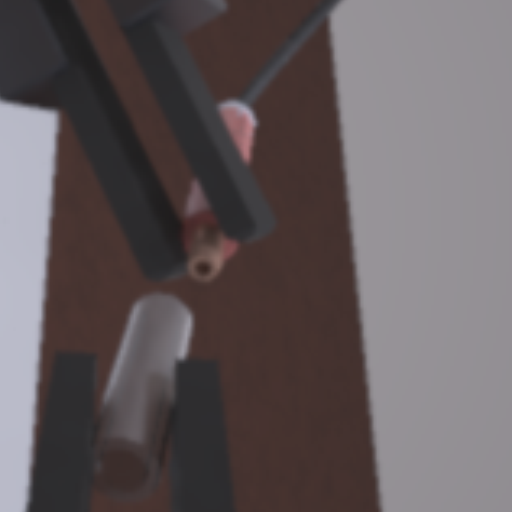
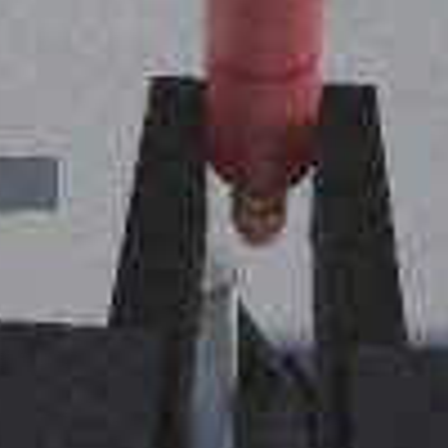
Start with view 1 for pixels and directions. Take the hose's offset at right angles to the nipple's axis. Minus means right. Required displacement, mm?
-5.3 mm
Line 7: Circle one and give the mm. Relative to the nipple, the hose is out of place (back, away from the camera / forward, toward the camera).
Back, away from the camera, 6.1 mm
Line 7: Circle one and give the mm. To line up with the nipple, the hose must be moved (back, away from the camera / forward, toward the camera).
Forward, toward the camera, 6.1 mm
